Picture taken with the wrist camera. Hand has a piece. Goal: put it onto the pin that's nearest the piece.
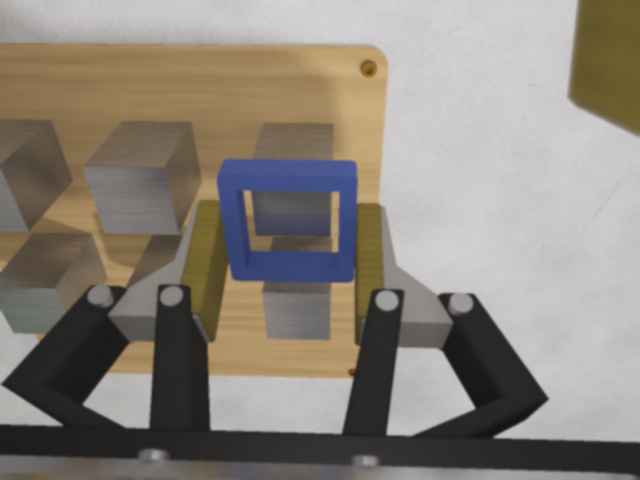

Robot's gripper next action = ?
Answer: It's lined up and straight, so push it straight on.

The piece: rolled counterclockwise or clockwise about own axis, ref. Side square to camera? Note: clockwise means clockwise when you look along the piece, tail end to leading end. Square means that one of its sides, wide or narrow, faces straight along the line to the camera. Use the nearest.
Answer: counterclockwise
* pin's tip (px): (291, 204)
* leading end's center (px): (292, 215)
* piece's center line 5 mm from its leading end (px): (290, 226)
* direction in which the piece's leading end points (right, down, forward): [0.02, -0.61, 0.79]
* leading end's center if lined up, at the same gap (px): (290, 213)
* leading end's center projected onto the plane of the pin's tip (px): (293, 205)
